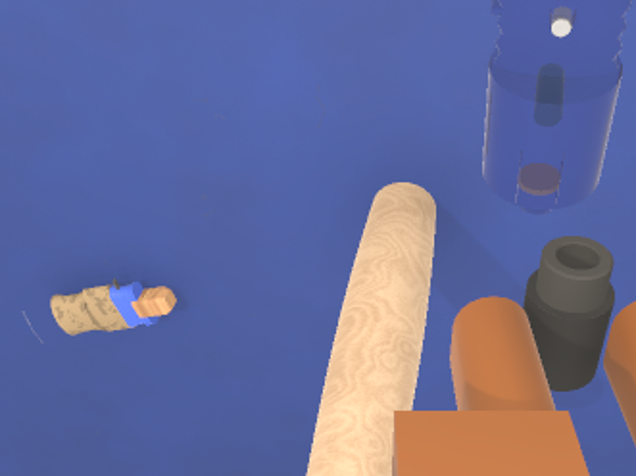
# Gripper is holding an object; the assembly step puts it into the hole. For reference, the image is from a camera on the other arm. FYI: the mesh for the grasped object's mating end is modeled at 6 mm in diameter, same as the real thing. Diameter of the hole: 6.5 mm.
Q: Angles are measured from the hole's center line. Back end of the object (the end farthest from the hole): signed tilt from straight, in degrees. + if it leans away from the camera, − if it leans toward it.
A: -9°
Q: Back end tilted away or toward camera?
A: toward
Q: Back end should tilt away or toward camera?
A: away
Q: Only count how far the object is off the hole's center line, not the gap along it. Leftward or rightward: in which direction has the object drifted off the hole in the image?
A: Leftward
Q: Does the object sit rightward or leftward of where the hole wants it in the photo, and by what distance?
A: Leftward, 7.6 mm
